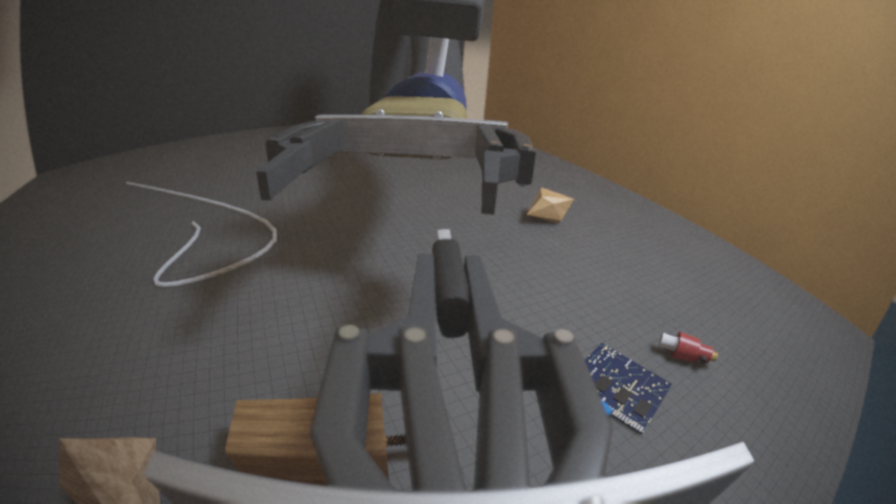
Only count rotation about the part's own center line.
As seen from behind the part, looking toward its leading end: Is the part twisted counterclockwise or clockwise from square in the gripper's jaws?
counterclockwise
